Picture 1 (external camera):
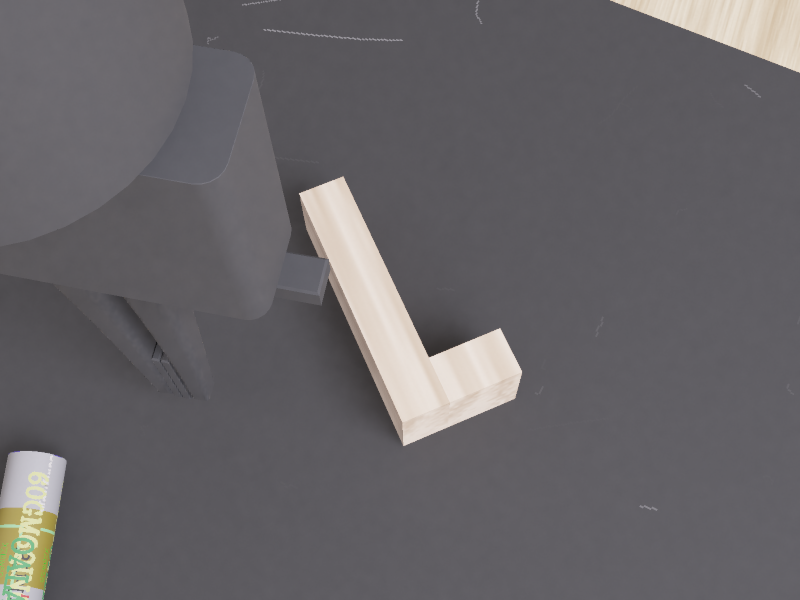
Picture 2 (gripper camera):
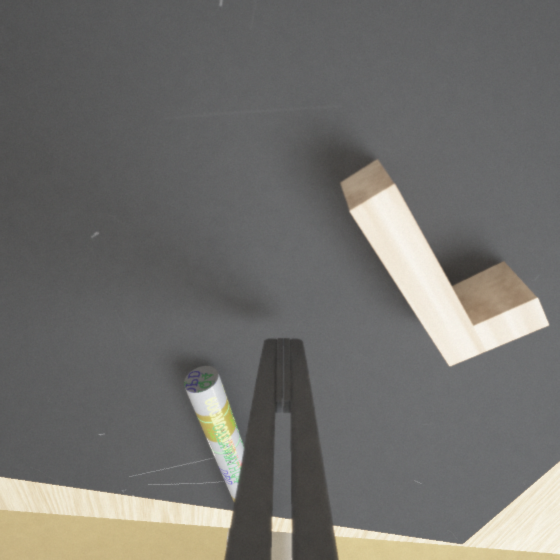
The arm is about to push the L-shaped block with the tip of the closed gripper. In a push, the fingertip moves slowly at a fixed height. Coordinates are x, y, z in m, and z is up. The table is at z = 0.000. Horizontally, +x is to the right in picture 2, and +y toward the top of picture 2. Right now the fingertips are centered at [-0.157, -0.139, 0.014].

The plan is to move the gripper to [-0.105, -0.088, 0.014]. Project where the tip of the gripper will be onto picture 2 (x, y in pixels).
[441, 230]

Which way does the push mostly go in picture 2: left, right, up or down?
right

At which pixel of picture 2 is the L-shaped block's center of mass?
[434, 277]

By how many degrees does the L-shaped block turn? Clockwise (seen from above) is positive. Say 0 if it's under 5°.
37

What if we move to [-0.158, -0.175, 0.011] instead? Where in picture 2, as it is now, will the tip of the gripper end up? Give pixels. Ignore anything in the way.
[280, 397]

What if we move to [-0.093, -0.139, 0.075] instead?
[523, 504]

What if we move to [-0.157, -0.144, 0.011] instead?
[283, 348]
